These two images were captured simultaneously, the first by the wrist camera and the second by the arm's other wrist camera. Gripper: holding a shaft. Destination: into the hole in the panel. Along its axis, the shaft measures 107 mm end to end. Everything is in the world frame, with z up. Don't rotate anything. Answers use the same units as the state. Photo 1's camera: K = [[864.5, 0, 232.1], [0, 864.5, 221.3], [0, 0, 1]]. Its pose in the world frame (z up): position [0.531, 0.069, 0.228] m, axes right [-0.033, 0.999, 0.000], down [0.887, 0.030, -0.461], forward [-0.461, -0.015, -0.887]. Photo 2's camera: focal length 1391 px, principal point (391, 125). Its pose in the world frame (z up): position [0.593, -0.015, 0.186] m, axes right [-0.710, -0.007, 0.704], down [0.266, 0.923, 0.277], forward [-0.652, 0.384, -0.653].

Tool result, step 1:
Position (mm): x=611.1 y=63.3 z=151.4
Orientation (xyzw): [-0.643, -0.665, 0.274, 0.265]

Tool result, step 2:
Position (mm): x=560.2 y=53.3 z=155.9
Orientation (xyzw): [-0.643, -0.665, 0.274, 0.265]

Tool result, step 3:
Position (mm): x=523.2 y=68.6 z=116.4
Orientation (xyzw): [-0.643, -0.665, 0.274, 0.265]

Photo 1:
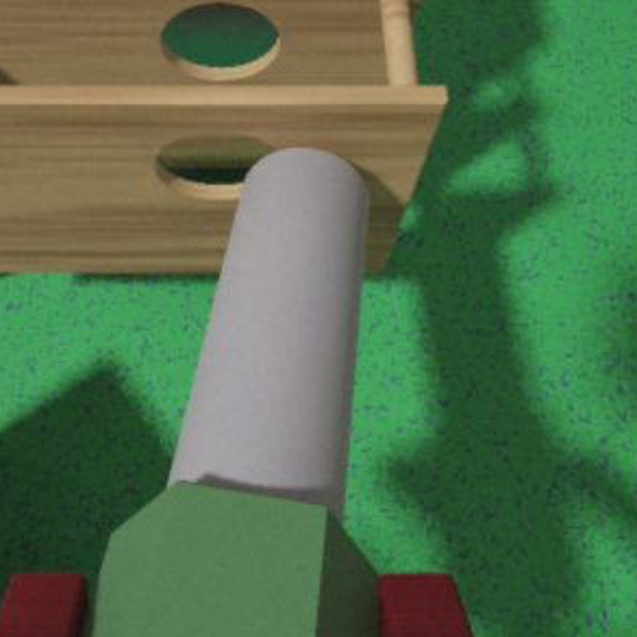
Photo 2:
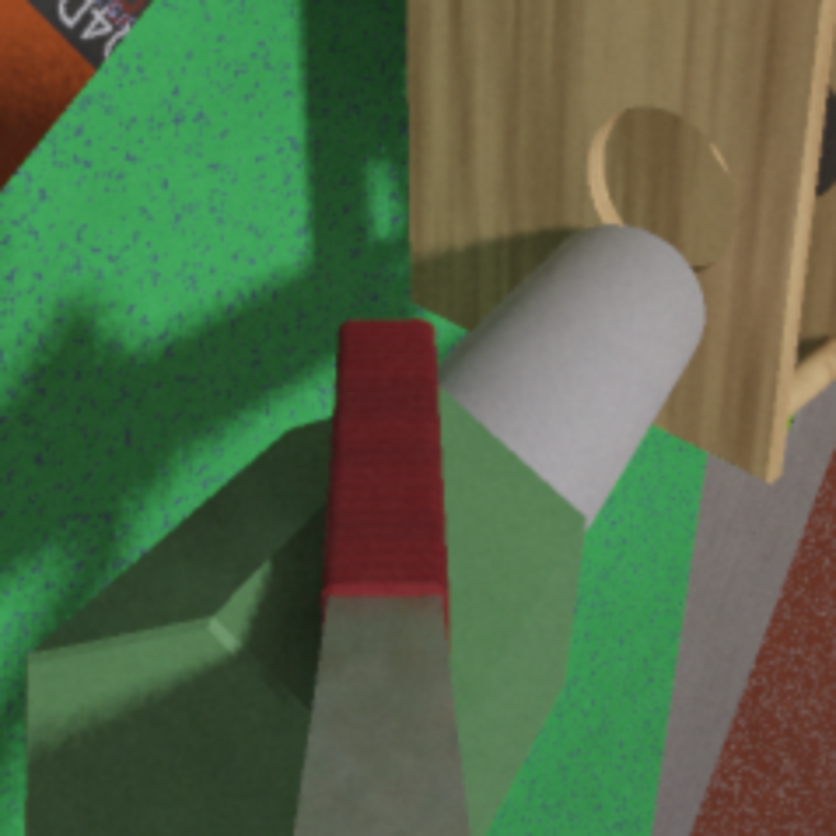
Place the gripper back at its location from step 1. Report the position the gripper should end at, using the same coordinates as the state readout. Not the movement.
x=611.1 y=63.3 z=151.4

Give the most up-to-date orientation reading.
[-0.643, -0.665, 0.274, 0.265]

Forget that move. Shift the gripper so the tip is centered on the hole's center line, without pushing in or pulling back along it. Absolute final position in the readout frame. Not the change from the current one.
x=523.7 y=53.1 z=117.6

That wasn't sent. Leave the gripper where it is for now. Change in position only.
x=0.0 y=0.0 z=0.0
